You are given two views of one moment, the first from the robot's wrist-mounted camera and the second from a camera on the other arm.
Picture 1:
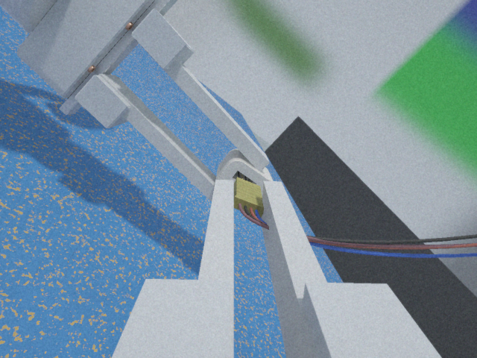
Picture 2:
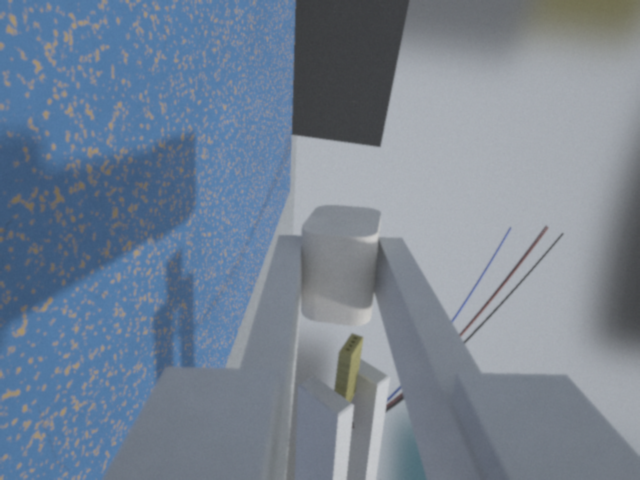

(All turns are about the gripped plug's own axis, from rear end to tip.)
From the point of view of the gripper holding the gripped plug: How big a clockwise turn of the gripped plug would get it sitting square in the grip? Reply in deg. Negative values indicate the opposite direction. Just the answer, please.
-21
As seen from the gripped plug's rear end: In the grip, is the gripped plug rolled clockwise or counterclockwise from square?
Clockwise
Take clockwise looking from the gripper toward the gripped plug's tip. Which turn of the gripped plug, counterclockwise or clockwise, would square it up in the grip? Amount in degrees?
Counterclockwise, 21°
